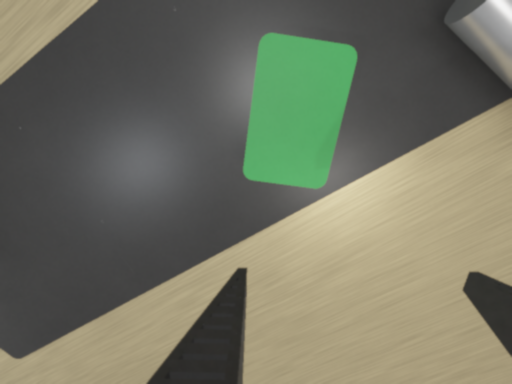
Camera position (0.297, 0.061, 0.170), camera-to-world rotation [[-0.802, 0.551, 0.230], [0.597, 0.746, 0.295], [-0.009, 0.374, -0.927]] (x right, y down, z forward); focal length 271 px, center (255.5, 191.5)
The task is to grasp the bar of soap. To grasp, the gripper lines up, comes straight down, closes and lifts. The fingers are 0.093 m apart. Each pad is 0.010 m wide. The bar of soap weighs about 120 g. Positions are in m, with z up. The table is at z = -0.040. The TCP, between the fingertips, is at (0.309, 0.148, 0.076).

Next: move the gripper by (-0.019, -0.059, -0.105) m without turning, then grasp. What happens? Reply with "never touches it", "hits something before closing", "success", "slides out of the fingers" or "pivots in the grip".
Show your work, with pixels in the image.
Open fingertips: (223, 110) and (355, 112)
Their height above the table: 0.011 m
Way in: clear.
The fingers overlap it by 0.016 m from their tips.
Width at the pads: 0.061 m
Once gripped, the pads press on it about 5° from head-on.
Weight: about 120 g
Center of mass: (293, 116), 0.003 m horizontally from the middle of where it's gripped
The pads can hold that.
Answer: success
